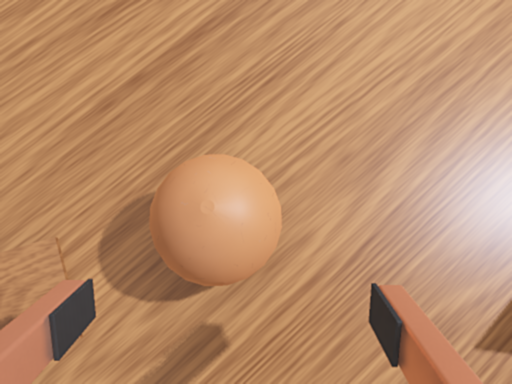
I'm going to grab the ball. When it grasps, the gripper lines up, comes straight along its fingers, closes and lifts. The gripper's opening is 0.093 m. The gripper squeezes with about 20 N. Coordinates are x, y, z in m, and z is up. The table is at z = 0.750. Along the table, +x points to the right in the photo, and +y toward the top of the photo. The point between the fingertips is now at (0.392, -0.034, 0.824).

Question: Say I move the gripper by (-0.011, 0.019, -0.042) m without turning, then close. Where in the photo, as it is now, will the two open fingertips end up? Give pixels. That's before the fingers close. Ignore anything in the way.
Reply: (117, 250) and (316, 253)

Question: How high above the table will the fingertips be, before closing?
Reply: 0.032 m

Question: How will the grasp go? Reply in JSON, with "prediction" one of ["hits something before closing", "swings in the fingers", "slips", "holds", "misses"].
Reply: {"prediction": "holds"}
